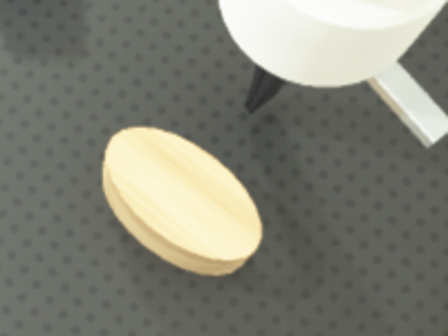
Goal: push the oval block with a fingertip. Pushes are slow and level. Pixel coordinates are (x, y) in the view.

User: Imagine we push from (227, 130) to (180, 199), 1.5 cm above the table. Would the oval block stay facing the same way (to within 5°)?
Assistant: Yes
